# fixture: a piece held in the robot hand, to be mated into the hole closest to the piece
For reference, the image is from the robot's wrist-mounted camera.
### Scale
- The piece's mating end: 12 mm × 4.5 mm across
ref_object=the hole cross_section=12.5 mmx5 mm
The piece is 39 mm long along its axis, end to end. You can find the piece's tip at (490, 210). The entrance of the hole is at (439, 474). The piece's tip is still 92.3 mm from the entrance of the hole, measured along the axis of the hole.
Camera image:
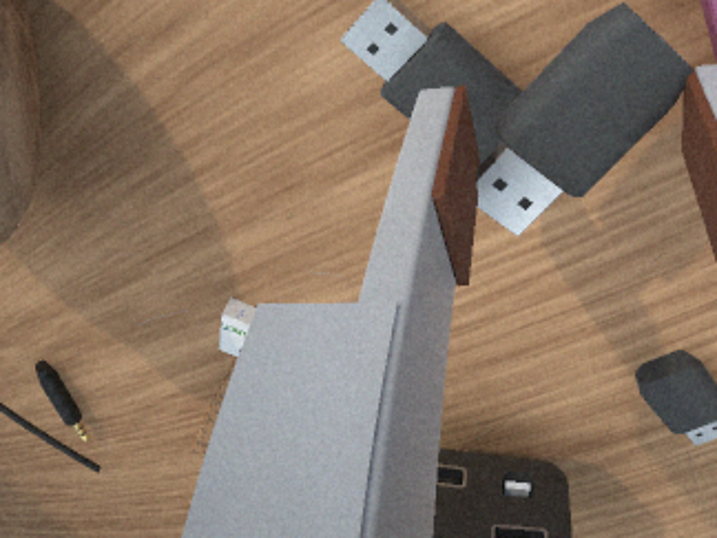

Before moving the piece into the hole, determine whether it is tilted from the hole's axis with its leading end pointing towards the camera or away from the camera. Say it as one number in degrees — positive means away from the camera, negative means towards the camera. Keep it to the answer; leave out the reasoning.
-9
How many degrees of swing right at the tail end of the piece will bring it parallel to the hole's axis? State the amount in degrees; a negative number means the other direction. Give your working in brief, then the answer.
Leading end at (490, 210)
30 mm back along its center line: (616, 80)
If it were straight, that would be at (528, 43)
The difference has a component of 96.7 px right
At about 6.72 px/mm, that's 96.7 / 6.72 = 14.4 mm
Its tail end leans asin(14.4 / 30) = 29° that way, so its leading end points left
Answer: -29
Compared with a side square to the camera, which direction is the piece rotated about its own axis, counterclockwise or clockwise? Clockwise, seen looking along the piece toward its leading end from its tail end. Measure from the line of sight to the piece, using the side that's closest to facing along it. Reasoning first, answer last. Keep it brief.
Across its leading end, its midline runs from (461, 189) to (517, 230)
Square to the camera, that would run from (464, 185) to (516, 235)
So it's rolled about 20° counterclockwise
Answer: Counterclockwise
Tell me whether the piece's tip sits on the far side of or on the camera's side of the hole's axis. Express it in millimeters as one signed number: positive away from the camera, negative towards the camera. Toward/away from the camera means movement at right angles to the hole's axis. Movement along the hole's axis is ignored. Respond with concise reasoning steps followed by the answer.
Leading end at (490, 210), hole at (439, 474)
Gap along the axis ≈ 92.3 mm
Pushed straight in, it lands at (437, 486)
Its miss has a component of 12.2 px towards the camera
Scale that way ≈ 3.16 px/mm
Offset = 12.2 / 3.16 = 3.9 mm
Answer: -3.9
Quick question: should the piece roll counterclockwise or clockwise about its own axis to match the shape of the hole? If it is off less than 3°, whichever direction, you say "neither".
neither
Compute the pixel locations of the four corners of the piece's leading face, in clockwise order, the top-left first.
(462, 183), (517, 223), (518, 237), (460, 196)
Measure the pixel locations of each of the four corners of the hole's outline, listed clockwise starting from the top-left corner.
(416, 463), (463, 470), (462, 485), (414, 478)
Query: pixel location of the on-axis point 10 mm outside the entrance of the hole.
(442, 455)
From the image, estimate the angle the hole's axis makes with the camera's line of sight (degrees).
30°
